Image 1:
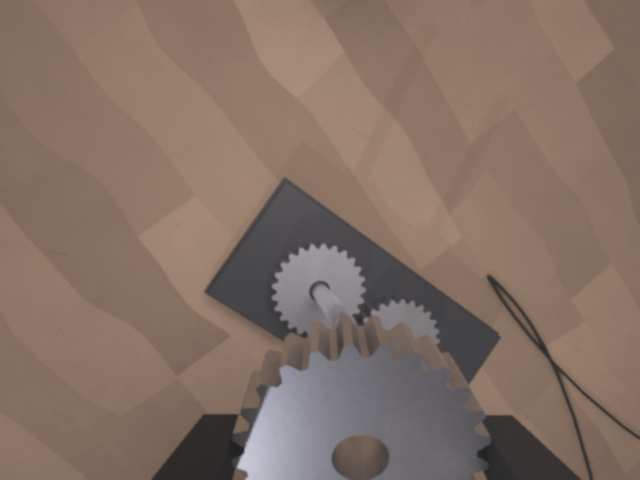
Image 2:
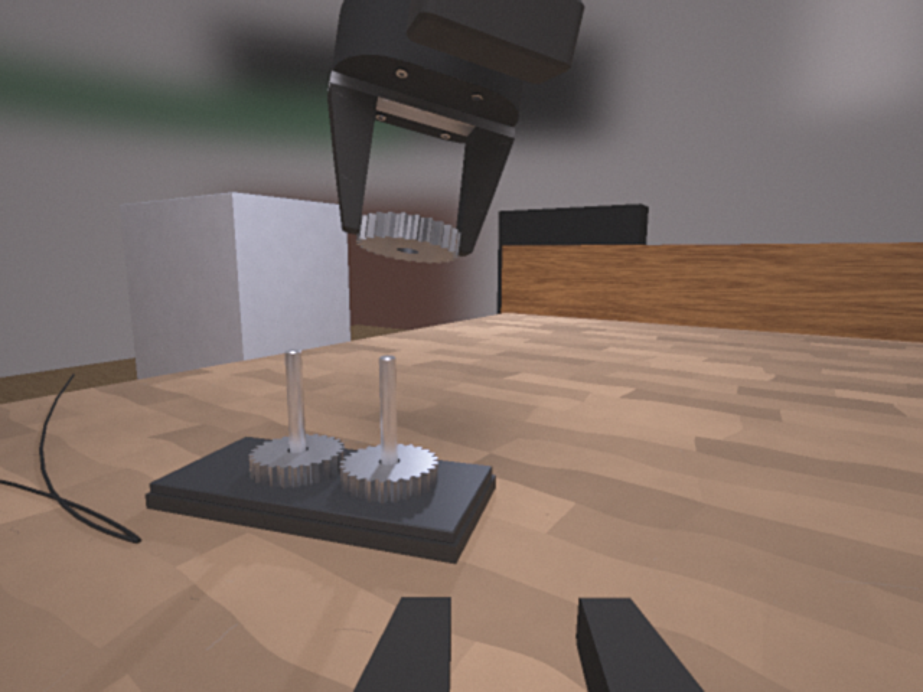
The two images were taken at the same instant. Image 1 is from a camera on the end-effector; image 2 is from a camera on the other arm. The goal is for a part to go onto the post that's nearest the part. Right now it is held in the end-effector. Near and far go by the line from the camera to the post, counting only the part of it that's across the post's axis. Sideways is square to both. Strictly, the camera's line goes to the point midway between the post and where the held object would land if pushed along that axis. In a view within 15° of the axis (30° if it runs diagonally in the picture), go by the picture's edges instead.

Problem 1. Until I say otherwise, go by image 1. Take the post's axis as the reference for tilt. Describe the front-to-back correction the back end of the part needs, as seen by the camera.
Leaning toward the camera

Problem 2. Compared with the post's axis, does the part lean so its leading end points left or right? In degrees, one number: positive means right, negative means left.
14

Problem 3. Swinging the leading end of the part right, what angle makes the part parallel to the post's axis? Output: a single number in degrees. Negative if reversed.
-14
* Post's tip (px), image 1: [346, 326]
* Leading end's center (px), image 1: [355, 415]
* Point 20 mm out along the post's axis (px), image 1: [363, 350]
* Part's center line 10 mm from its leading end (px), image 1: [360, 456]
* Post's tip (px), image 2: [387, 356]
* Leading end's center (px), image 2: [407, 250]
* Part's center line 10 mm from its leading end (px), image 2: [410, 229]
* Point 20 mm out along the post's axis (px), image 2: [386, 314]
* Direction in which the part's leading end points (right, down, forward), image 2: [-0.12, 0.99, -0.05]
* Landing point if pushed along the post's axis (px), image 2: [409, 354]
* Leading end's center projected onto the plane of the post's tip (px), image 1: [315, 332]

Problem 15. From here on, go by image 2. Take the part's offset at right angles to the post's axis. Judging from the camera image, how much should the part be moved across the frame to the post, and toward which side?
10.1 mm toward the left
